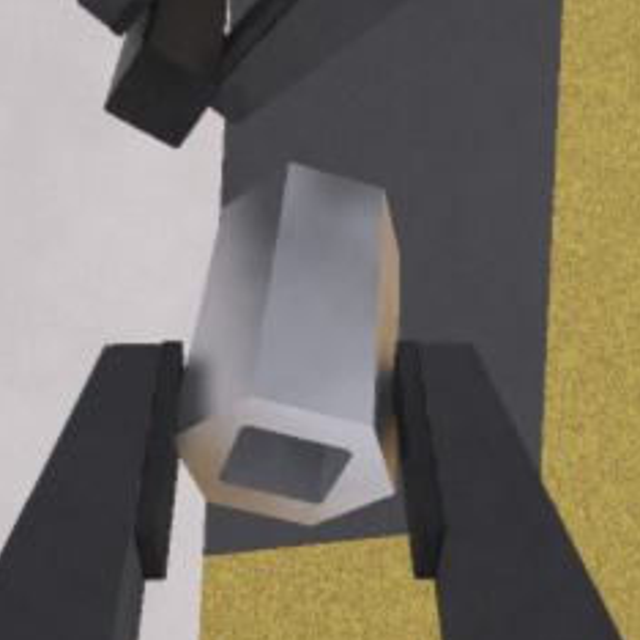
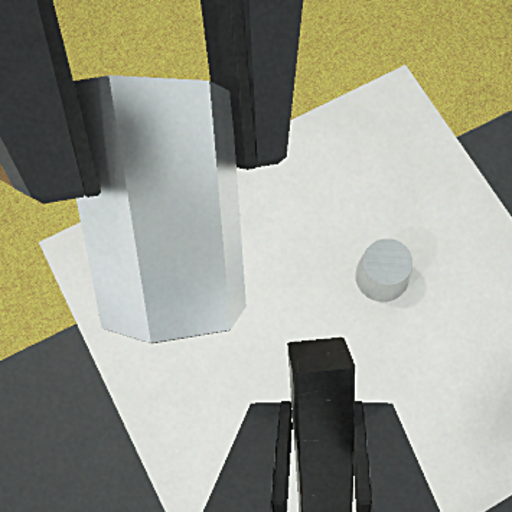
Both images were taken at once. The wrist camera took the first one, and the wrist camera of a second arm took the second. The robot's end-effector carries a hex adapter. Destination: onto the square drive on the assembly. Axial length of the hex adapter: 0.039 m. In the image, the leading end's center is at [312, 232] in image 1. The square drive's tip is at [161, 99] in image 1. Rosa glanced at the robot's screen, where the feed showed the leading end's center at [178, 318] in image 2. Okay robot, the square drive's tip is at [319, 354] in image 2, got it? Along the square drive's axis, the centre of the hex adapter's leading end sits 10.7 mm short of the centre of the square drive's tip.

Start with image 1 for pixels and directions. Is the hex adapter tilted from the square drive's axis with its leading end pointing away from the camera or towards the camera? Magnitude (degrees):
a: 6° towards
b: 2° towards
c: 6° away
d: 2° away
a
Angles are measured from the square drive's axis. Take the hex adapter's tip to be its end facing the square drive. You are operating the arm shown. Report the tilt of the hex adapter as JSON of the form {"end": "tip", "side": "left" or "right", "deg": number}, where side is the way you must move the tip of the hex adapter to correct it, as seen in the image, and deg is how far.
{"end": "tip", "side": "left", "deg": 6}
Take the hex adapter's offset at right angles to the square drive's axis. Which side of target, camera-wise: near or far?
Far.
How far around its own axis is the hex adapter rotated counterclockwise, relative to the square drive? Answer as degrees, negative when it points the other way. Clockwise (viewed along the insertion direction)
18
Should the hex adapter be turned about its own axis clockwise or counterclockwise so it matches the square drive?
Clockwise
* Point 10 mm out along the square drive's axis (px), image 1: [153, 136]
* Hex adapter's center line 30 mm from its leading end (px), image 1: [291, 401]
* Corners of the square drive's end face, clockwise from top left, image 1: [143, 43], [221, 88], [177, 150], [101, 109]
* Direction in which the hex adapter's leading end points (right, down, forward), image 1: [0.10, -0.70, 0.71]
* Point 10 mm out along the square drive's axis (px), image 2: [318, 311]
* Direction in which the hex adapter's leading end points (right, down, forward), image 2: [0.01, 0.93, 0.38]
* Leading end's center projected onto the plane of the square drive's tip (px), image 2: [187, 364]
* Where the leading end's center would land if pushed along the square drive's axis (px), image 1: [310, 189]
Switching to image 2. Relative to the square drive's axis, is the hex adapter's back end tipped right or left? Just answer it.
Right
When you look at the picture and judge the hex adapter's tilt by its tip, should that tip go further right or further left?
The tip should go further right.
